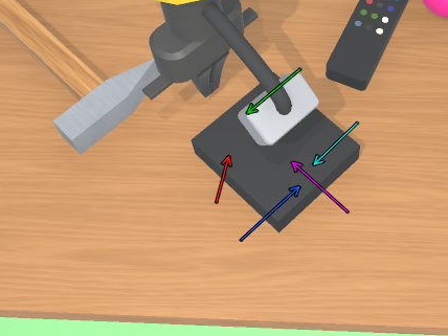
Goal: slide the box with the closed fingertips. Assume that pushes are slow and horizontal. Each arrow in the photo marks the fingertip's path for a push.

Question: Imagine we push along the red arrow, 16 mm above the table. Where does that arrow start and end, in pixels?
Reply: From (216, 202) to (228, 156)

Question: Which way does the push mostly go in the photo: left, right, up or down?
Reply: up

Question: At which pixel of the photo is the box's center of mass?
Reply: (276, 149)

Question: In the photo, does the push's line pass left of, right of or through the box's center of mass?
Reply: Left of it

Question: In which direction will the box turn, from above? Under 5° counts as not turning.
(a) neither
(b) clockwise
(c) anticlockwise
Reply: b
